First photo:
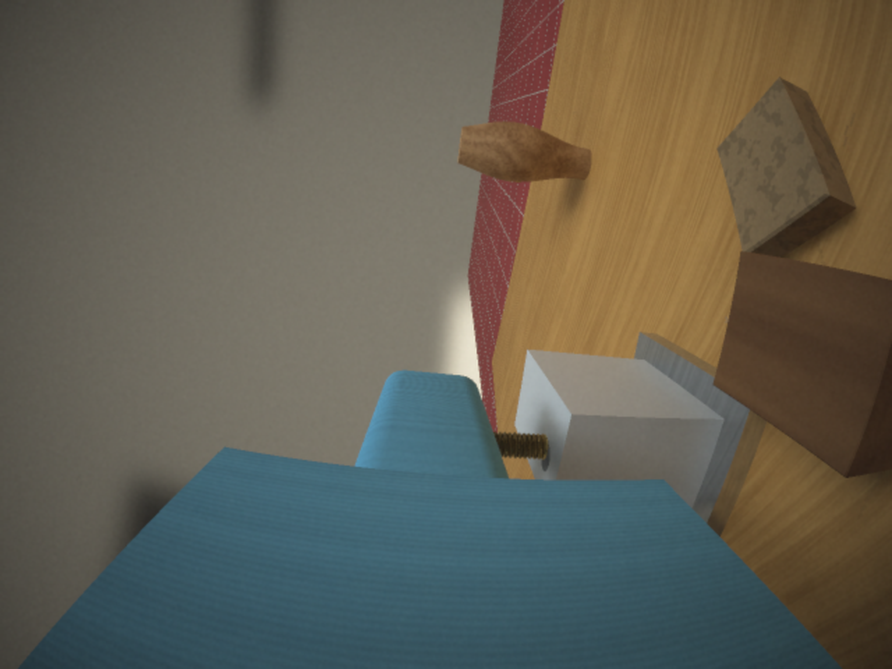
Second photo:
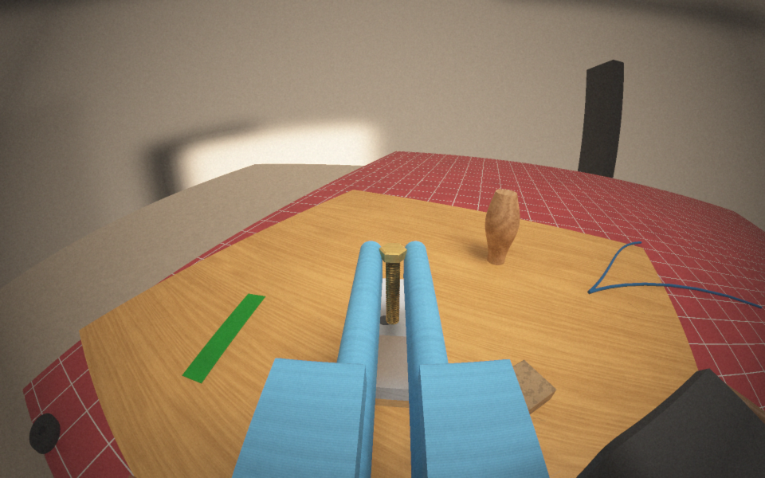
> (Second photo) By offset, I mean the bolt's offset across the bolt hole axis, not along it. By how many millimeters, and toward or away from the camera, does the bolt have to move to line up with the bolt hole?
2 mm away from the camera.
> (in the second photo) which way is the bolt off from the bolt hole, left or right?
right
